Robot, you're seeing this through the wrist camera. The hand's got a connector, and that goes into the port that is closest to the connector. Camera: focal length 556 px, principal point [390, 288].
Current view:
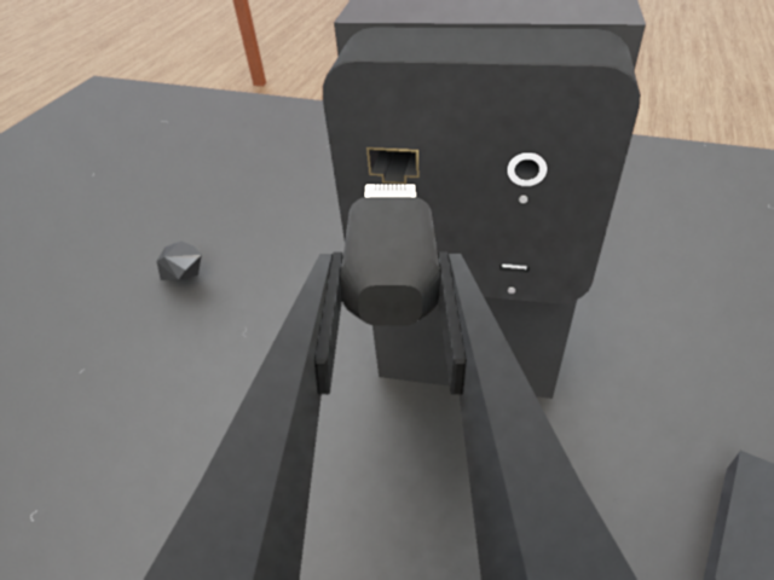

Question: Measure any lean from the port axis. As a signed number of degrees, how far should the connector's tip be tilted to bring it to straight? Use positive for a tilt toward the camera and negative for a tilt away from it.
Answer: +15°

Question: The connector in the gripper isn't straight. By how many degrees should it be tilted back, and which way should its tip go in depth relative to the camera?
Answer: 15°, tip toward the camera

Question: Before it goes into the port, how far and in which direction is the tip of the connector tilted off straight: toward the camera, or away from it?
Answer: 15° away from the camera

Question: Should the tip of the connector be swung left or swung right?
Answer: It should be swung right.

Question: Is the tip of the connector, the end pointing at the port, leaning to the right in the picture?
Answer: No

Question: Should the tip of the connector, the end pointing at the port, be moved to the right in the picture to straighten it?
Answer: Yes

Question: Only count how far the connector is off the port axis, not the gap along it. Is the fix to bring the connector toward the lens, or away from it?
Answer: Toward the lens, 3 mm.

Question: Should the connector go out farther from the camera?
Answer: No

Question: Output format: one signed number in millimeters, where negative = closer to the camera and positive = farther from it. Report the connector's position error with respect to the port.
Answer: 3

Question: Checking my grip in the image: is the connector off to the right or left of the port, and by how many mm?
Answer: Right, 2 mm
